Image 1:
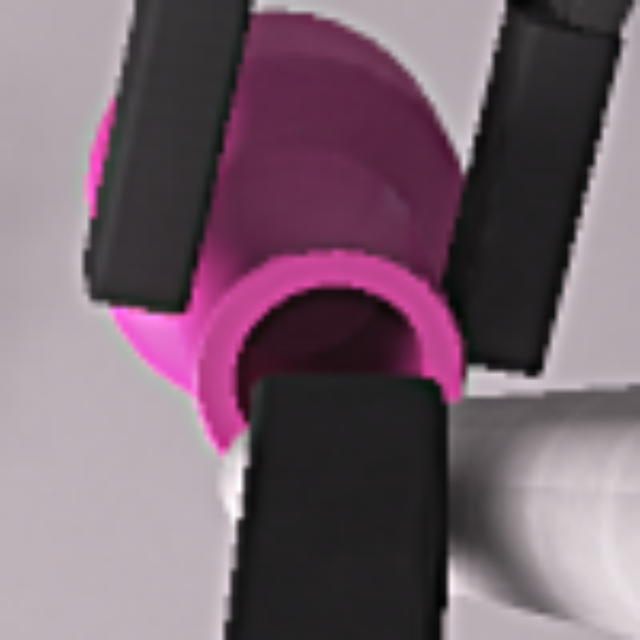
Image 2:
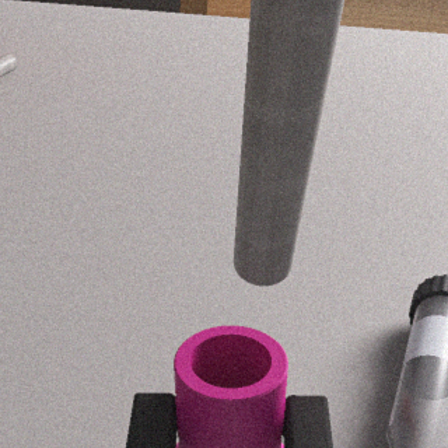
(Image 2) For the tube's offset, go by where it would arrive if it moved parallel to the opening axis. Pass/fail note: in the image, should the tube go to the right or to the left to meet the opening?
To the left
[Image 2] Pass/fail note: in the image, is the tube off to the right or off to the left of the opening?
Off to the right
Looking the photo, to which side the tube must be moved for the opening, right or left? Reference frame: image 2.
Left
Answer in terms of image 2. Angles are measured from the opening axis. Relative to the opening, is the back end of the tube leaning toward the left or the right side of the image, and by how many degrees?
Toward the right side, 2.4 degrees
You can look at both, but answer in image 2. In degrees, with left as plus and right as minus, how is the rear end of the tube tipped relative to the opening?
-2.4°
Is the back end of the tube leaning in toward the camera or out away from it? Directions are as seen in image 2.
toward
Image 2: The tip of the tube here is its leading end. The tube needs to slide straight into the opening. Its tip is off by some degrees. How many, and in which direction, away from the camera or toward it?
20.8 degrees, away from the camera.
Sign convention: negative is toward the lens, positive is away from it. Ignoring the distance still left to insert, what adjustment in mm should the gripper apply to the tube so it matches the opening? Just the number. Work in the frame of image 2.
-1.4
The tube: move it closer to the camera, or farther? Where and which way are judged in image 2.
Closer
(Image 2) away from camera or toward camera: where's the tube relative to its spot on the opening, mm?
away from camera, 1.4 mm
